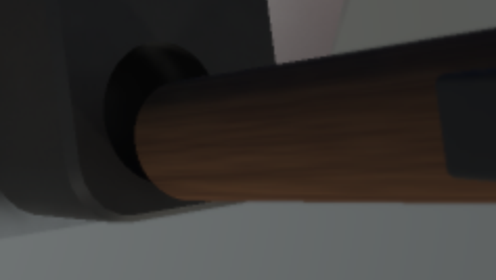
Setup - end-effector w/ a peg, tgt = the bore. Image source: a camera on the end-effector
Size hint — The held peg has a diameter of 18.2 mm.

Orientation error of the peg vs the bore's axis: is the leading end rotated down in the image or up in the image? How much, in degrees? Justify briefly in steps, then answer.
Leading end at [180, 140]
30 mm back along its center line: [396, 123]
If it were straight, that would be at [410, 135]
The difference has a component of 12.4 px up in the image
At about 8.67 px/mm, that's 12.4 / 8.67 = 1.4 mm
Its tail end leans asin(1.4 / 30) = 3° that way, so its leading end points down in the image
=> down, 3°

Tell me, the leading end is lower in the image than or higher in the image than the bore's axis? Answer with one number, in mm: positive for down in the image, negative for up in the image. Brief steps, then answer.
Leading end at [180, 140], bore at [162, 112]
Gap along the axis ≈ 0.7 mm
Pushed straight in, it lands at [176, 141]
Its miss has a component of 29.1 px down in the image
Scale that way ≈ 6.53 px/mm
Offset = 29.1 / 6.53 = 4.5 mm
=> 4.5

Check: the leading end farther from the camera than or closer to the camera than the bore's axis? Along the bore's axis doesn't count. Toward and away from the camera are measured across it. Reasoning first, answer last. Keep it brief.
Leading end at [180, 140], bore at [162, 112]
Gap along the axis ≈ 0.7 mm
Pushed straight in, it lands at [176, 141]
Its miss has a component of 11.2 px farther from the camera
Scale that way ≈ 5.3 px/mm
Offset = 11.2 / 5.3 = 2.1 mm
=> farther

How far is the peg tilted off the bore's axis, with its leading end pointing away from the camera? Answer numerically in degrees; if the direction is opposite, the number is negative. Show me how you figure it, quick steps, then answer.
Leading end at [180, 140]
30 mm back along its center line: [396, 123]
If it were straight, that would be at [410, 135]
The difference has a component of 11.5 px closer to the camera
At about 6.4 px/mm, that's 11.5 / 6.4 = 1.8 mm
Its tail end leans asin(1.8 / 30) = 3° that way, so its leading end points farther from the camera
=> 3
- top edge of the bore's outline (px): [158, 41]
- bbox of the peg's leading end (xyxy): [135, 90, 224, 192]
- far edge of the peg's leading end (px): [223, 138]
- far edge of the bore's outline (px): [219, 110]
